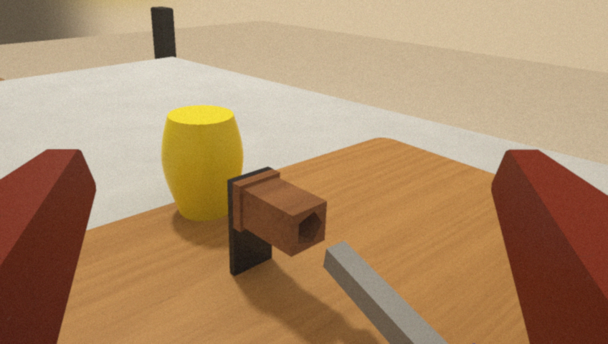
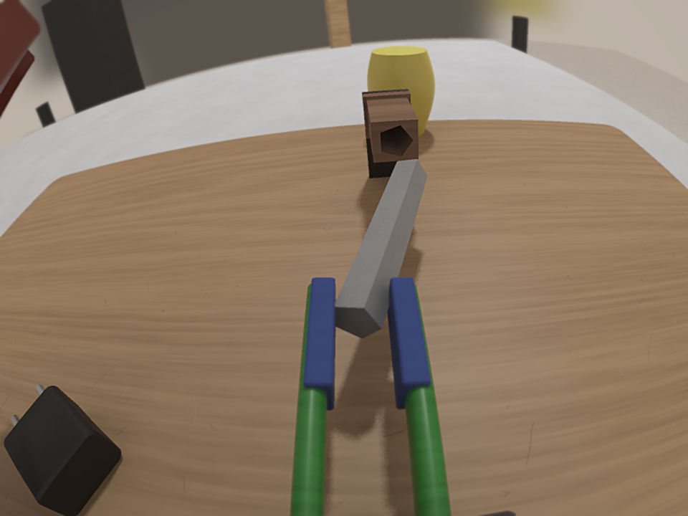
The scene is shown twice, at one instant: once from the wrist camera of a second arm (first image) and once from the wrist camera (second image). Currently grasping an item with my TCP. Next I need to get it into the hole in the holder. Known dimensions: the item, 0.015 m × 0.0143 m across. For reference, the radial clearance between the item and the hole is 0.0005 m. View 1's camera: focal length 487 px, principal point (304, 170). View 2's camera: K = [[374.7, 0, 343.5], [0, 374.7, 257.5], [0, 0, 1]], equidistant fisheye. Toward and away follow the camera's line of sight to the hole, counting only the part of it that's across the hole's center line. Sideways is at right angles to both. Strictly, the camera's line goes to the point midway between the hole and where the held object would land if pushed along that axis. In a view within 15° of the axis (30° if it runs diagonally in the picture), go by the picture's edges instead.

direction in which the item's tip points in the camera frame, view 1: [-0.44, -0.38, 0.81]
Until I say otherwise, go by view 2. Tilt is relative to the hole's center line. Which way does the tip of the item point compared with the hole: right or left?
Right
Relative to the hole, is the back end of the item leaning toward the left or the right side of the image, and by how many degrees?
Toward the left side, 18 degrees
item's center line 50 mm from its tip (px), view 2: (385, 242)
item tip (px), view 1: (336, 255)
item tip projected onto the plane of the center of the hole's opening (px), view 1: (315, 243)
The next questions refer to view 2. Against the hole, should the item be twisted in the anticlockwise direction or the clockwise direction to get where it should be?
anticlockwise
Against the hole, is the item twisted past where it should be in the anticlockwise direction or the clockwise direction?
clockwise
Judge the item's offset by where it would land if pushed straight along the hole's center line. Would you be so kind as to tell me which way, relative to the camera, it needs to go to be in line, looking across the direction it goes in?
Toward the camera
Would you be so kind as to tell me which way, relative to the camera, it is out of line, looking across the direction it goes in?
Away from the camera
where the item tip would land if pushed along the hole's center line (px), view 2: (406, 159)
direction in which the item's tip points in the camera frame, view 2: [0.31, -0.66, 0.68]
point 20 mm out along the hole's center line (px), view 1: (342, 246)
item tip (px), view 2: (410, 172)
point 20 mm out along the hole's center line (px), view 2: (400, 160)
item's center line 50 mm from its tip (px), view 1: (404, 327)
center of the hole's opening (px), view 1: (309, 228)
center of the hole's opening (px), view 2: (395, 141)
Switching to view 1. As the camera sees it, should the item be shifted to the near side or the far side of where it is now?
the near side
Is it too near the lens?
No
